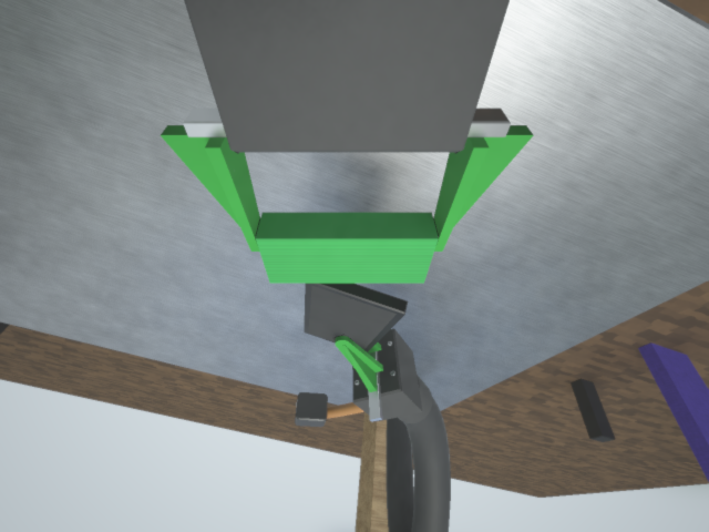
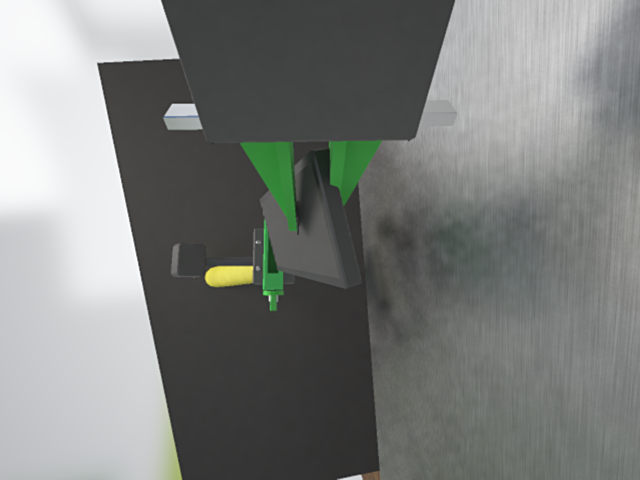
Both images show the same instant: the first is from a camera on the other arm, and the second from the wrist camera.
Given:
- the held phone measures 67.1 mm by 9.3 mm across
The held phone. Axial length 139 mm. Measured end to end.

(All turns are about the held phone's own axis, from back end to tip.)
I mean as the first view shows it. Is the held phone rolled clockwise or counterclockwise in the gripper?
Clockwise
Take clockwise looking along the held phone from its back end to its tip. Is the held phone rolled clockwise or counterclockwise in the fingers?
Counterclockwise
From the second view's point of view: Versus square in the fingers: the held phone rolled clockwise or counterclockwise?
Counterclockwise
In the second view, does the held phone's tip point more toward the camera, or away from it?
Away
